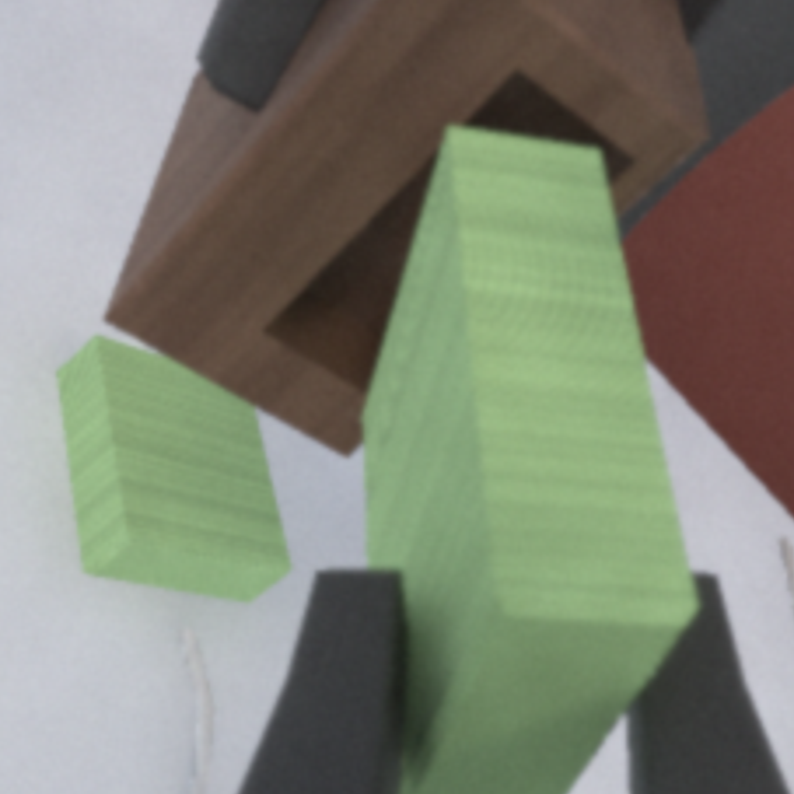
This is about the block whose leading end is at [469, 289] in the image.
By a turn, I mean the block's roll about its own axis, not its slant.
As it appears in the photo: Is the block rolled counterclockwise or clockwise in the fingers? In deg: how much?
clockwise, 15°
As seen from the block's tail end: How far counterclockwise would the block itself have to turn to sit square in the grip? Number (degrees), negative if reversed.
15
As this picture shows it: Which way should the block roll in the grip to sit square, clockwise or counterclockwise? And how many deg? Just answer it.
counterclockwise, 15°
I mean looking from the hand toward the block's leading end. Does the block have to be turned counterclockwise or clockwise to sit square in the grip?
counterclockwise
